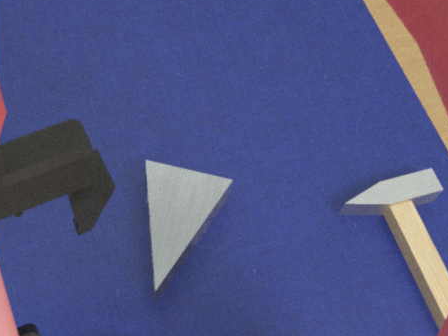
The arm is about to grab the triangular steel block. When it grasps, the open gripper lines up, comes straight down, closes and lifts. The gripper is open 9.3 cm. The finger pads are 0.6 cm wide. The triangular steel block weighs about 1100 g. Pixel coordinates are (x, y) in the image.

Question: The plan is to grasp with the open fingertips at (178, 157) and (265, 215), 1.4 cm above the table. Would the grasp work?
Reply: No.
